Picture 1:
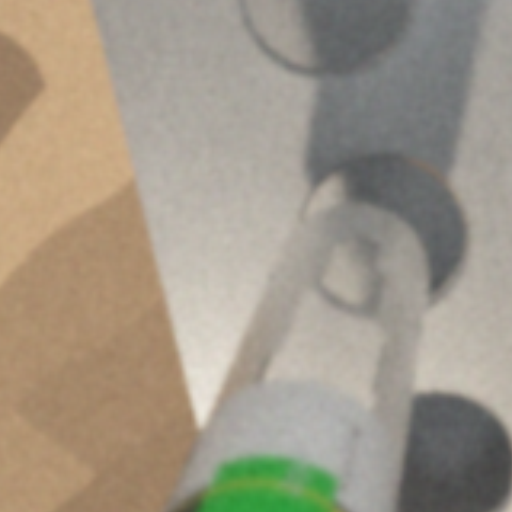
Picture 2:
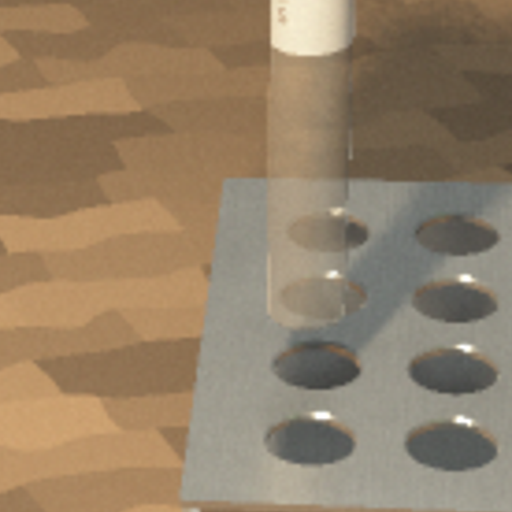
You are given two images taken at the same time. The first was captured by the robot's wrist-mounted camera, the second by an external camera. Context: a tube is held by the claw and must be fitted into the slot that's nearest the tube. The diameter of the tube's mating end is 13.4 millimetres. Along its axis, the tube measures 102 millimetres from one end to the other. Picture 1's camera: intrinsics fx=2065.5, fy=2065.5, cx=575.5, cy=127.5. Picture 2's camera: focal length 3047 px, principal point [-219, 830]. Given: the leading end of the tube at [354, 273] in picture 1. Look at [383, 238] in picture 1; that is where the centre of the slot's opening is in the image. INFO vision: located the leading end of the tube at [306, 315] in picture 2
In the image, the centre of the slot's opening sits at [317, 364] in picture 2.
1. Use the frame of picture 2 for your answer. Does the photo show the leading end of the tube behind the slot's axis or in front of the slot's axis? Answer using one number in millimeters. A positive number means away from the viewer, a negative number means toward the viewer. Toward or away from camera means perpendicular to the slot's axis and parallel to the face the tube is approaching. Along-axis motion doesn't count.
0.3

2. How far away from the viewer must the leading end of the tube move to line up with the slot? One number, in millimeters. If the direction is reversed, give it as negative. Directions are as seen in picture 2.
-0.3

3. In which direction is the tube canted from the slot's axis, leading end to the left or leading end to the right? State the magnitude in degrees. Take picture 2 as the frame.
right, 1.4°

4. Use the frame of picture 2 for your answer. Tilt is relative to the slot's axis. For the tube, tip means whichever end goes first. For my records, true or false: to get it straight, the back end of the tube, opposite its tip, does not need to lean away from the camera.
True

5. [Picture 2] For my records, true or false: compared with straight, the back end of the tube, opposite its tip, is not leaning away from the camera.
False
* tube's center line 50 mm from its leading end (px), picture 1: [294, 476]
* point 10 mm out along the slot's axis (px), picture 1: [380, 272]
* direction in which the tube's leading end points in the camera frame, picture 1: [-0.03, -0.19, 0.98]
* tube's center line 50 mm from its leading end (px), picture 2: [311, 42]
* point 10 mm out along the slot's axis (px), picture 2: [319, 315]
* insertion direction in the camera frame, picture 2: [0.07, 0.76, 0.65]
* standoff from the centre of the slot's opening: 9.7 mm
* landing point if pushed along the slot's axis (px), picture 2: [304, 363]
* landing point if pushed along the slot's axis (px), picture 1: [358, 241]

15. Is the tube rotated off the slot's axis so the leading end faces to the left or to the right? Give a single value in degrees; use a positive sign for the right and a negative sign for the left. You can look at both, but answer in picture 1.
2.5

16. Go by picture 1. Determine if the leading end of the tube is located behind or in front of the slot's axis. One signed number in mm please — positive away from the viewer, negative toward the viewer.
0.5
